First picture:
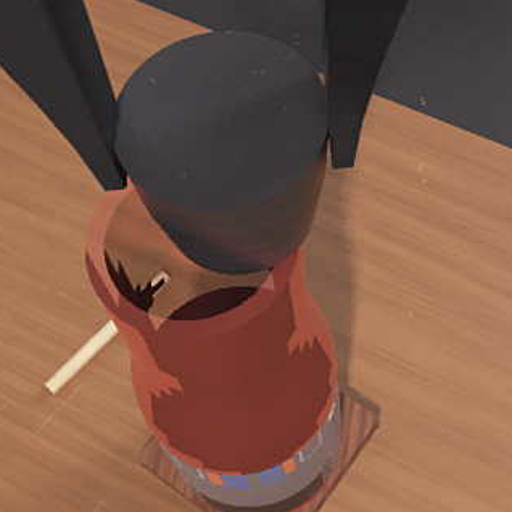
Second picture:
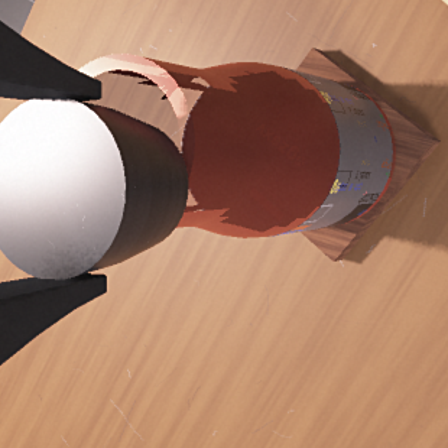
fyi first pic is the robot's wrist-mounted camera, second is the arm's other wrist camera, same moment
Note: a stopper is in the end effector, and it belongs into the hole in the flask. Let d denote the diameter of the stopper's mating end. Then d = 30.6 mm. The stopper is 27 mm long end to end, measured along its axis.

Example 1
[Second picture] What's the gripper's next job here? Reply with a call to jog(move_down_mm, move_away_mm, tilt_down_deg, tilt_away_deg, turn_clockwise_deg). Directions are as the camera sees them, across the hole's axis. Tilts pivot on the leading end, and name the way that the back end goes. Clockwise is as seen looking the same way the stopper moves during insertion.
jog(-8.6, 5.0, 0, 0, 0)
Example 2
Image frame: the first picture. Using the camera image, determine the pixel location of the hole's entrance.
[192, 239]
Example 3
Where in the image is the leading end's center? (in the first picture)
[240, 208]
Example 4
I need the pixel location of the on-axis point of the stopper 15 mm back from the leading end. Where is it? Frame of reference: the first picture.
[230, 160]
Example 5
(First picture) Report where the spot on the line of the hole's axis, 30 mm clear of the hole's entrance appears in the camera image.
[159, 139]
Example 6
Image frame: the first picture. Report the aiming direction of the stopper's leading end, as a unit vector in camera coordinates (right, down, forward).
[0.04, 0.45, 0.89]
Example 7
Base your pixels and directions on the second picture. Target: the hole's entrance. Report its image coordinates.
[116, 144]
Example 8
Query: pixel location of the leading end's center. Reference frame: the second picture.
[132, 185]
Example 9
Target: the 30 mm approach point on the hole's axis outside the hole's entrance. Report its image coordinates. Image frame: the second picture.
[20, 139]
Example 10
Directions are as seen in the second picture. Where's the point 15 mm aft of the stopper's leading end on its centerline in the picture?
[89, 187]
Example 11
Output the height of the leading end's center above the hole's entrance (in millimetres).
1.1
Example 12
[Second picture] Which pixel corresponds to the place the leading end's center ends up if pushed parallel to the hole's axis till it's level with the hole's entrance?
[135, 185]
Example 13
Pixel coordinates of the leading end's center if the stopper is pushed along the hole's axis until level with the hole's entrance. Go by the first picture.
[241, 211]
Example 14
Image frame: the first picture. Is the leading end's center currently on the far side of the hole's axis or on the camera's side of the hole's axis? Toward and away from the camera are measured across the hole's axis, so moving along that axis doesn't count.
Far side
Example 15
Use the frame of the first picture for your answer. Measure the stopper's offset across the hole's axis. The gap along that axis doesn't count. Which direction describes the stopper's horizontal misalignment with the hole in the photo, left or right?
Right
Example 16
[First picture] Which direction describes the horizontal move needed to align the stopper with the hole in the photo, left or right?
Left
